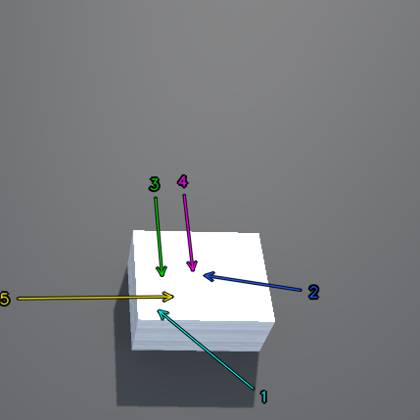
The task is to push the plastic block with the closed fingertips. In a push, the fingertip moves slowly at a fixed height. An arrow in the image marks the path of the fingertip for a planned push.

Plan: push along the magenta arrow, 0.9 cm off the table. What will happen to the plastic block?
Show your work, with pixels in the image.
The push goes from (184, 195) to (192, 269).
In the image, it goes mostly down.
The center of mass is at (195, 290). Projected to the push's height, it's at (194, 294).
The push's line passes through the center of mass.
Pushing down, through the center of mass, slides it with almost no turn.
Answer: It slides along with almost no turn.
